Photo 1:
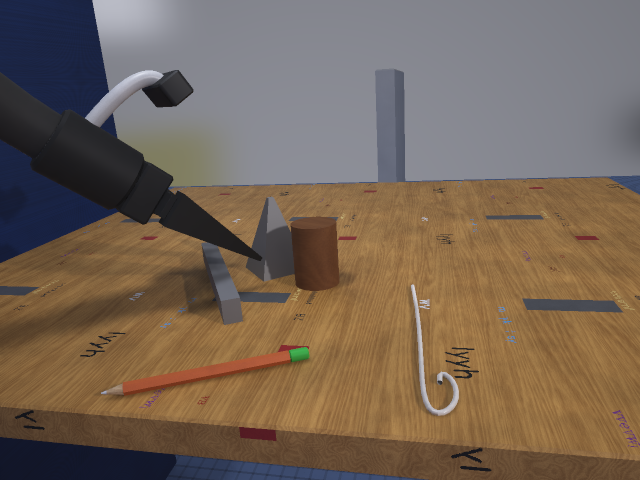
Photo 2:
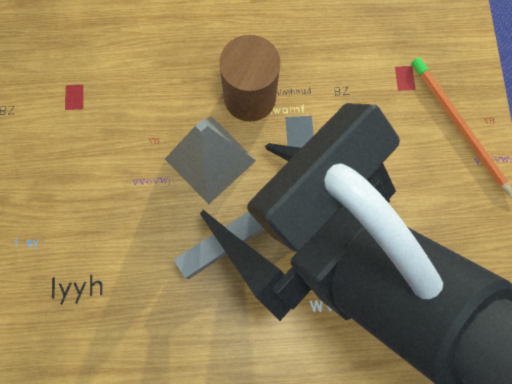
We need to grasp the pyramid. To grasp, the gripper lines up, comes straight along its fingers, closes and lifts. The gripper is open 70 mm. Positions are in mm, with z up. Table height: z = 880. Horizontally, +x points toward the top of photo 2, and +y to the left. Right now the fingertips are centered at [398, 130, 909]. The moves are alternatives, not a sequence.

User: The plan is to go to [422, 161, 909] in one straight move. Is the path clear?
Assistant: Yes

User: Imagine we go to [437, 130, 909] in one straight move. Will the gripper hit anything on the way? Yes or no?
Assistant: Yes

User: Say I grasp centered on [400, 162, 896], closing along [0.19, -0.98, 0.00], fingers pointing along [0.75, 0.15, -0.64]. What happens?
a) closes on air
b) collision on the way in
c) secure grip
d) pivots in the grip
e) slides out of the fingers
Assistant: e

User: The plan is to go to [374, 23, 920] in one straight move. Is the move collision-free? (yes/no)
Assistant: yes

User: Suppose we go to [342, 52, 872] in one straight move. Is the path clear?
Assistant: No.

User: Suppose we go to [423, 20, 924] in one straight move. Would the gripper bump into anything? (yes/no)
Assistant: no

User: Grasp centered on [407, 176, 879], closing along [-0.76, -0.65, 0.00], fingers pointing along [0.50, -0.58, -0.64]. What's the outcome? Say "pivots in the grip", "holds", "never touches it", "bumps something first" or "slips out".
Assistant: bumps something first

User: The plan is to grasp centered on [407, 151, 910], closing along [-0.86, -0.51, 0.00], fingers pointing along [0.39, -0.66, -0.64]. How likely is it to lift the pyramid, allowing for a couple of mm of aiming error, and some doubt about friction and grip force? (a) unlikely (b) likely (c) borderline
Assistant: c
